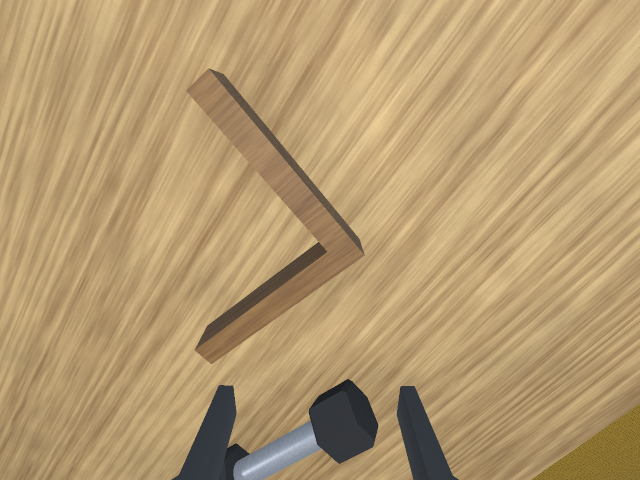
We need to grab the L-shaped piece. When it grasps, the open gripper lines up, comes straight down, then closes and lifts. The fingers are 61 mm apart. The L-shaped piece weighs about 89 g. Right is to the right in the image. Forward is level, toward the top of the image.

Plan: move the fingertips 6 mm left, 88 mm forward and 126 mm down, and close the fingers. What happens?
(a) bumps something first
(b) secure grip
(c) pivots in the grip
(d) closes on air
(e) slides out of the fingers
a
